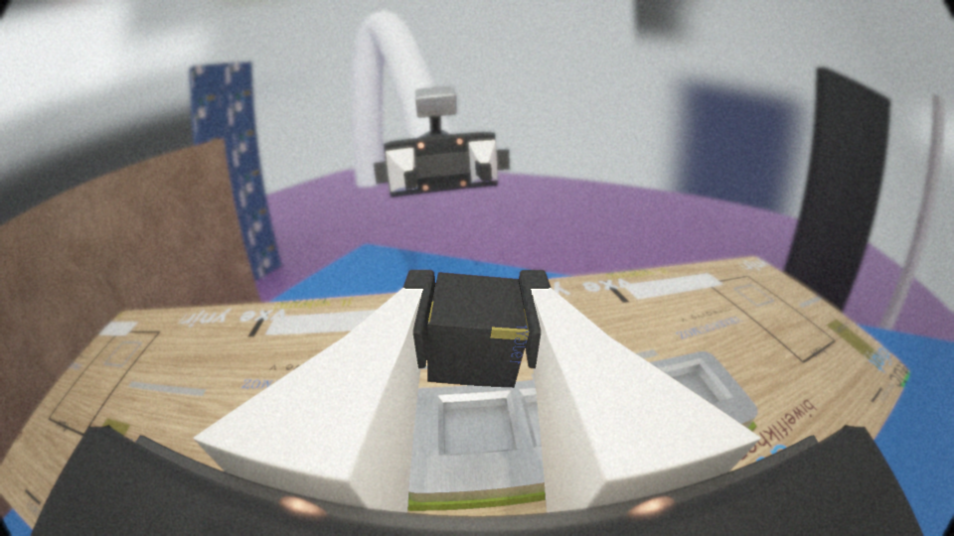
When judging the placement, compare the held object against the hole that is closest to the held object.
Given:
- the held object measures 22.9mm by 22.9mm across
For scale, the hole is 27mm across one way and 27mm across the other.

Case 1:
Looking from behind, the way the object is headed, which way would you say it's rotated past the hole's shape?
Clockwise.
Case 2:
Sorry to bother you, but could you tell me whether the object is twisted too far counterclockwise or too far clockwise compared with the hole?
Clockwise
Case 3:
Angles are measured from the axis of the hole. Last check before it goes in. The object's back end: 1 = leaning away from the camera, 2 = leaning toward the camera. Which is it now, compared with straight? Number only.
2
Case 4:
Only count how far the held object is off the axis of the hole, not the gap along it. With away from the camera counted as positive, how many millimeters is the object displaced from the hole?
-10 mm
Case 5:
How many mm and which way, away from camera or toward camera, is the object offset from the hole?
10 mm toward the camera.
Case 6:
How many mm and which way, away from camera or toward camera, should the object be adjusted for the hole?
10 mm away from the camera.
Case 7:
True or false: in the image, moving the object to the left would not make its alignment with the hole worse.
False
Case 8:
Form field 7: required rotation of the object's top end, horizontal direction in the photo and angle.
Left, 6°
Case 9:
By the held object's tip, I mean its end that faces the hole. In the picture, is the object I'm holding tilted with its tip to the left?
Yes
